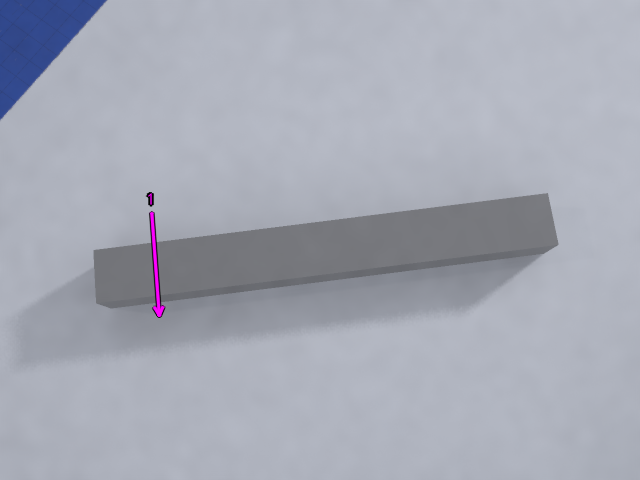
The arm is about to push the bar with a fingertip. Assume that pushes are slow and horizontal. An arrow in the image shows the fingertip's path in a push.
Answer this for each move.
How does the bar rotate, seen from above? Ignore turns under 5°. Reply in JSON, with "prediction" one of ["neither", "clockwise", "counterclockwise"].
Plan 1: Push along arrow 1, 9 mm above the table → {"prediction": "counterclockwise"}
